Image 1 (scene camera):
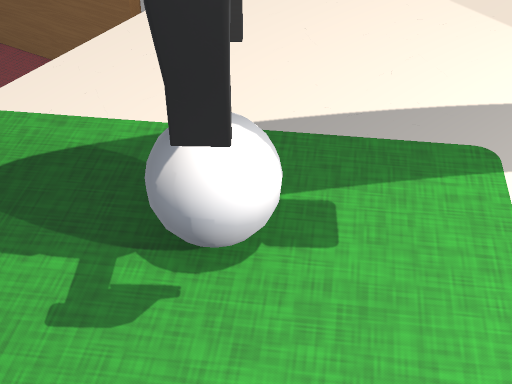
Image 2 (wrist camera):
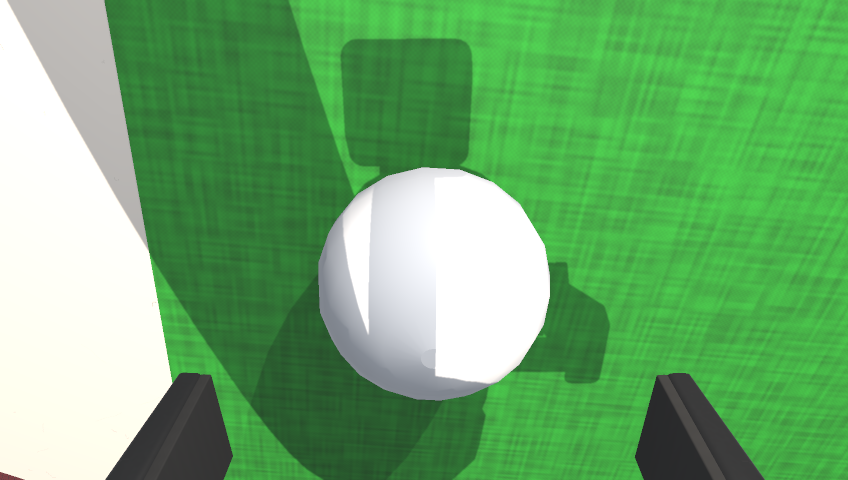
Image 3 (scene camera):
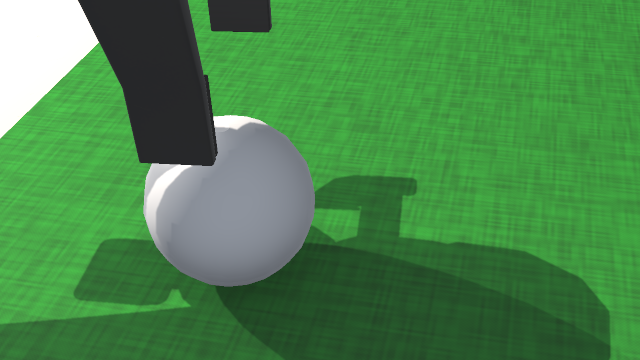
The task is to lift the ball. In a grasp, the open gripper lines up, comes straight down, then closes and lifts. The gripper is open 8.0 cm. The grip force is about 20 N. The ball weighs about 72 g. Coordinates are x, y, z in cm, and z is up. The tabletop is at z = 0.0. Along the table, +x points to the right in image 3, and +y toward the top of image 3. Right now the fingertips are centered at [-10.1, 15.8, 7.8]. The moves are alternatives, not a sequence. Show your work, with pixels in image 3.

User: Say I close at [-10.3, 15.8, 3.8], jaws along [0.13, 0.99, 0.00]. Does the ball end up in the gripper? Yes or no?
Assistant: Open fingertips: [193, 257] and [245, 125]
Their height above the table: 3.8 cm
Way in: clear.
The fingers overlap it by 2.3 cm from their tips.
Width at the pads: 5.8 cm
Once gripped, the pads press on it about 10° from head-on.
Weight: about 72 g
Center of mass: [230, 200], 0.2 cm horizontally from the middle of where it's gripped
The pads can hold that.
Answer: Yes

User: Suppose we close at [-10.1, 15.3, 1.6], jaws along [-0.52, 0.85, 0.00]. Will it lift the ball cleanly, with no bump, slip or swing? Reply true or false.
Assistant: Open fingertips: [187, 186] and [285, 302]
Their height above the table: 1.6 cm
Way in: clear.
The fingers overlap it by 4.5 cm from their tips.
Width at the pads: 6.1 cm
Once gripped, the pads press on it head-on.
Weight: about 72 g
Center of mass: [230, 200], 0.3 cm horizontally from the middle of where it's gripped
The pads can hold that.
Answer: true

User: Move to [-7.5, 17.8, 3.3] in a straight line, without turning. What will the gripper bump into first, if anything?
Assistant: Path of the gripper's tip: [214, 85] to [303, 160]
Height above the table: 7.8 cm to 3.3 cm
After 3.8 cm, a finger hits the ball at [223, 202].
Answer: The ball
